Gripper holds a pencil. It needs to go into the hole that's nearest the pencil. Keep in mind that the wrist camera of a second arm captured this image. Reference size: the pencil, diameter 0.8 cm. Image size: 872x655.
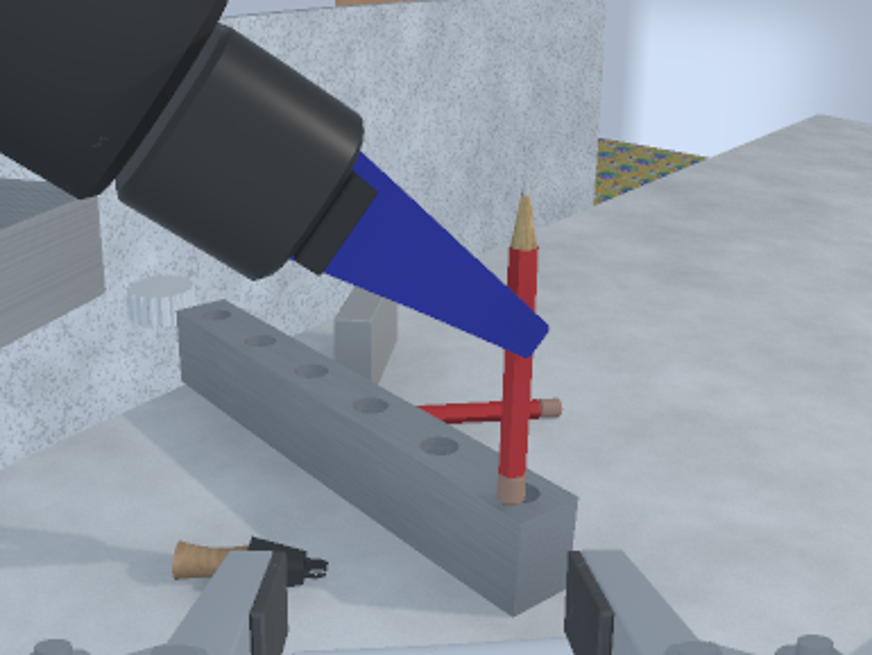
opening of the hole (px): [518, 492]
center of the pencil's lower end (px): [510, 500]
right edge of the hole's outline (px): [540, 493]
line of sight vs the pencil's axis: 61 degrees
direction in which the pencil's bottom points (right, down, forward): [0.00, 0.92, 0.39]
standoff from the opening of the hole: 1.1 mm
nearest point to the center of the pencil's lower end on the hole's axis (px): [519, 489]
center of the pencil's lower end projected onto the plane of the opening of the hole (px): [510, 504]

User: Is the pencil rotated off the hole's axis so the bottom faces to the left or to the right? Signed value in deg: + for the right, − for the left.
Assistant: +1

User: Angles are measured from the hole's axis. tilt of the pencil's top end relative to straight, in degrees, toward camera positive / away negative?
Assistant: -2°

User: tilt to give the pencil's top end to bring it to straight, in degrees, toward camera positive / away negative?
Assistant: +2°

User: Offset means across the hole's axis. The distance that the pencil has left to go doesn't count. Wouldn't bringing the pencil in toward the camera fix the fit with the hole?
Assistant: No

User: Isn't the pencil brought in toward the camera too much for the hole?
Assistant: Yes
